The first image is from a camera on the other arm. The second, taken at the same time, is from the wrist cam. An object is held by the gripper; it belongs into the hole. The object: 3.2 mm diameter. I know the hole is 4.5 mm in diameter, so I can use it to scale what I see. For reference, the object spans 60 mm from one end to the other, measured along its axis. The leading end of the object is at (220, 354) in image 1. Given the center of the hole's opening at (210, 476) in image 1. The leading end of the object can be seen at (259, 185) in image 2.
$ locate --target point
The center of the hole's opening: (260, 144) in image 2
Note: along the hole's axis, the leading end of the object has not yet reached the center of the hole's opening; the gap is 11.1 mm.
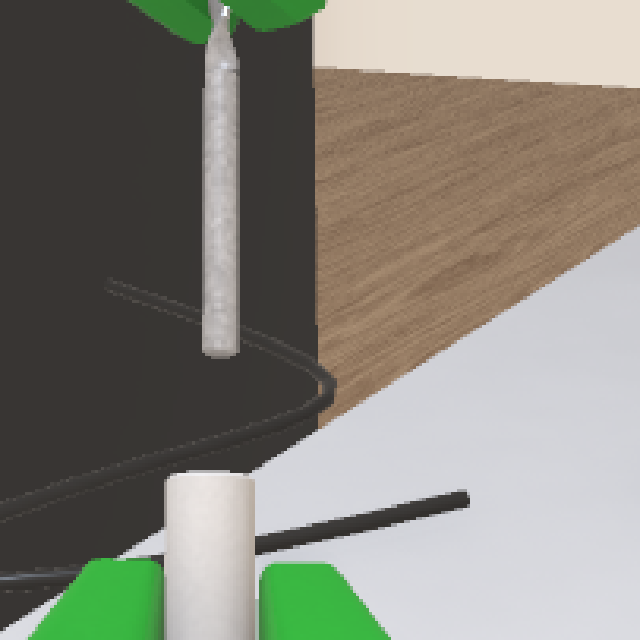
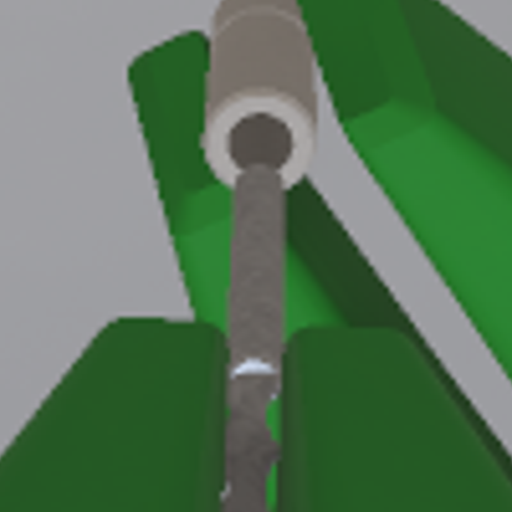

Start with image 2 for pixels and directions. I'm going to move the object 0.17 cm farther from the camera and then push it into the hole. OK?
Yes. It's already straight, so go ahead.
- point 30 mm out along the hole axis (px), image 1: (212, 147)
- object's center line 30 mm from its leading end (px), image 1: (221, 41)
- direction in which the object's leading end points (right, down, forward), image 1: [0.00, 0.96, -0.27]
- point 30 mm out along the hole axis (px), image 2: (254, 344)
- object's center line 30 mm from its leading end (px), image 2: (253, 410)
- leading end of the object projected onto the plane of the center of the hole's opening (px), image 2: (261, 120)
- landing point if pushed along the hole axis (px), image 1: (219, 479)
